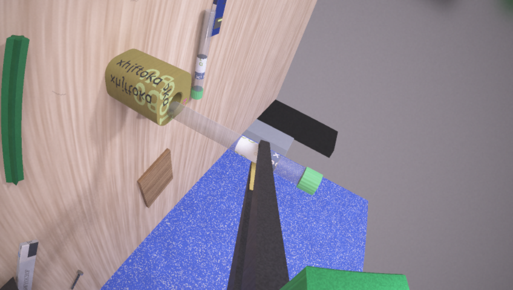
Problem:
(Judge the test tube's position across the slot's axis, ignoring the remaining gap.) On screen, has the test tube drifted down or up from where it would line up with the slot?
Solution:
Down
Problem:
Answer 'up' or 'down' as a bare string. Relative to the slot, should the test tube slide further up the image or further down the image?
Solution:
up
